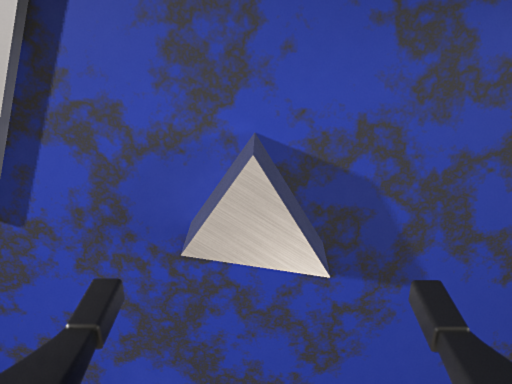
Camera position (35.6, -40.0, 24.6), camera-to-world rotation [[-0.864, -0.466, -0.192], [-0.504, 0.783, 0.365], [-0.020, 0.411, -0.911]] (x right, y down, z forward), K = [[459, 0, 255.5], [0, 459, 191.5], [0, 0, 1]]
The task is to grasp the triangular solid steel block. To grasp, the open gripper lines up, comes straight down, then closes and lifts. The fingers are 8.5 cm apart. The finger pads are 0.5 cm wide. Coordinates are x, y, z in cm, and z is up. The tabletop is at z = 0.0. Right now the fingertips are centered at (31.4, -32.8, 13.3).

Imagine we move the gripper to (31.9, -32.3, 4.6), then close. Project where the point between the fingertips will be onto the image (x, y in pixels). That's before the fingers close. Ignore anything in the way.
(250, 180)

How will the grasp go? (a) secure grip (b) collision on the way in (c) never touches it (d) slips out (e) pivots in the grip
c

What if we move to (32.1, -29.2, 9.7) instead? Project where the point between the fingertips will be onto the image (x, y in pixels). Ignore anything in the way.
(202, 291)

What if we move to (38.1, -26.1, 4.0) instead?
(84, 215)

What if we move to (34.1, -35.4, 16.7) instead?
(211, 243)

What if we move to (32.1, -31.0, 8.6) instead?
(227, 243)
